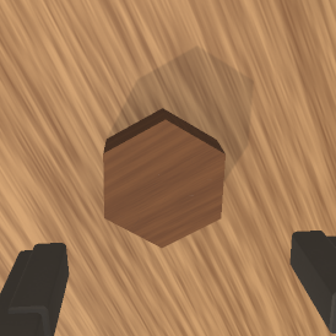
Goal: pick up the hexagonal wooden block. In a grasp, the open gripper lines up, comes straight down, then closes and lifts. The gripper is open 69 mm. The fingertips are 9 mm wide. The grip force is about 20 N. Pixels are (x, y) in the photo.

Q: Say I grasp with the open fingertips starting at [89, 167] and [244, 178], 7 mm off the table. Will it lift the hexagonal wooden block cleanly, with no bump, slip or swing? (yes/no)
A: yes
